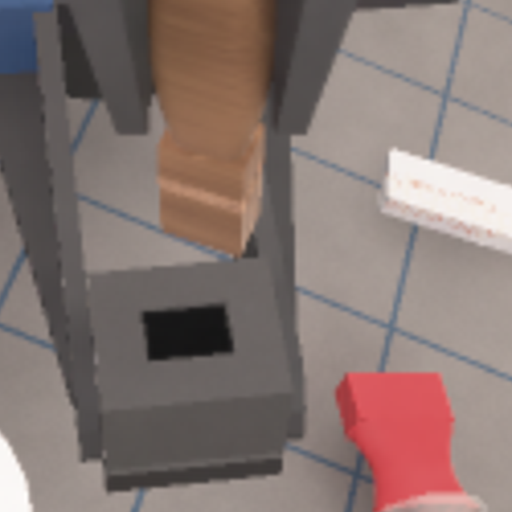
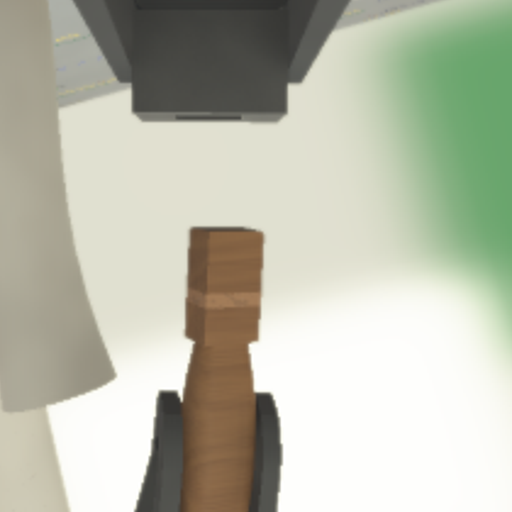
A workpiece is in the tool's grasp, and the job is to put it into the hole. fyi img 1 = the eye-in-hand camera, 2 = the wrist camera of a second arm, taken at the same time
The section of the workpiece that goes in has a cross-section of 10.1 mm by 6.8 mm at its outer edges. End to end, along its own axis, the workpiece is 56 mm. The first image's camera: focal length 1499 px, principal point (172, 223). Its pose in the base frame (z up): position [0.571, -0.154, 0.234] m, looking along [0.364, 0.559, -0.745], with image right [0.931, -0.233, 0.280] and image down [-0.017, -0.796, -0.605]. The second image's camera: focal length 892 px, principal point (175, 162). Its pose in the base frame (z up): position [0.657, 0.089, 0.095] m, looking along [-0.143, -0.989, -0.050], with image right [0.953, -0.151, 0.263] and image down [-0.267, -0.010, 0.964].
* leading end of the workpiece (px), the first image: (210, 223)
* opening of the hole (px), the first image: (187, 331)
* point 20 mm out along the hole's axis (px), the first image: (190, 240)
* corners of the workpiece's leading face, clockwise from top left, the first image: (183, 190), (257, 214), (238, 257), (163, 232)
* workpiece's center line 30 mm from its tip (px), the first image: (211, 67)
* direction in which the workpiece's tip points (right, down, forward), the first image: [0.02, 0.54, 0.84]
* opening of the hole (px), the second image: (209, 117)
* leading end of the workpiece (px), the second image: (226, 229)
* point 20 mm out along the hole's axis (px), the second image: (208, 238)
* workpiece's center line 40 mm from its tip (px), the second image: (215, 473)
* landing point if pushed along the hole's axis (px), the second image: (227, 116)
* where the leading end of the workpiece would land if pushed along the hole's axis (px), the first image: (206, 306)

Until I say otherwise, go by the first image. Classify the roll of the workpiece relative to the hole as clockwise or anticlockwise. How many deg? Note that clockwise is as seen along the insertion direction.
clockwise, 28.8 degrees

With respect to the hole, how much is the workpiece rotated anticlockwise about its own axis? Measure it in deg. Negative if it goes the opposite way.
-28.8

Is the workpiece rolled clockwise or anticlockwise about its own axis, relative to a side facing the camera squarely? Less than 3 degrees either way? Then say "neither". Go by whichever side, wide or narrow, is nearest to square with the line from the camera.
clockwise

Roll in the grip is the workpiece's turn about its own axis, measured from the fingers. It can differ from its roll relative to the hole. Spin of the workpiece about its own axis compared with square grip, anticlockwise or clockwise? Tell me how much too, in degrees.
clockwise, 20.8 degrees

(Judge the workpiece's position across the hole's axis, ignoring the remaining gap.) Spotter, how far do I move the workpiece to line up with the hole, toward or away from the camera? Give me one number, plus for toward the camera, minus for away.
+3.9 mm

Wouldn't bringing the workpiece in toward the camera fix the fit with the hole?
Yes

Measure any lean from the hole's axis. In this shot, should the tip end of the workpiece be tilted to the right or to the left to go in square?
It should be tilted to the left.

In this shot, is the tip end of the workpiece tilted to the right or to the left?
It's tilted to the right.

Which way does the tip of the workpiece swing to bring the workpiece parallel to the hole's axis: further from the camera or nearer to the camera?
nearer

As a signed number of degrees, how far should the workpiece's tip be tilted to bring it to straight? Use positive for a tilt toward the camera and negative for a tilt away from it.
+3.8°

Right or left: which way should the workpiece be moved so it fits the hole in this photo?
left
